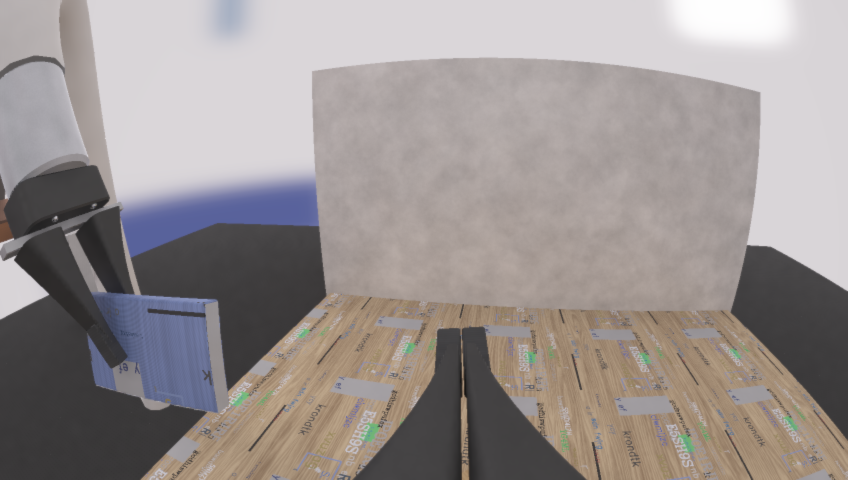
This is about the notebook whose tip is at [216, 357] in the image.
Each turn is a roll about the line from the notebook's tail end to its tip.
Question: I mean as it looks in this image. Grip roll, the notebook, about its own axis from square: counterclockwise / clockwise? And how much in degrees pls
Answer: Clockwise, 18 degrees
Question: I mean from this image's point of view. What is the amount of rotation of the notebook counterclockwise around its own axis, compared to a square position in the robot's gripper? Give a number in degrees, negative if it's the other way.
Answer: -18
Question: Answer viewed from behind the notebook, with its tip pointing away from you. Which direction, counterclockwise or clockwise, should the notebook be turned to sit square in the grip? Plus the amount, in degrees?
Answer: Clockwise, 18 degrees
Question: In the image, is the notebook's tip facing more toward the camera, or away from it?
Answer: Toward
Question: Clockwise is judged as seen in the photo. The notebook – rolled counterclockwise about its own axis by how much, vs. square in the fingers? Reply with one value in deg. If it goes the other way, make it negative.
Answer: -18
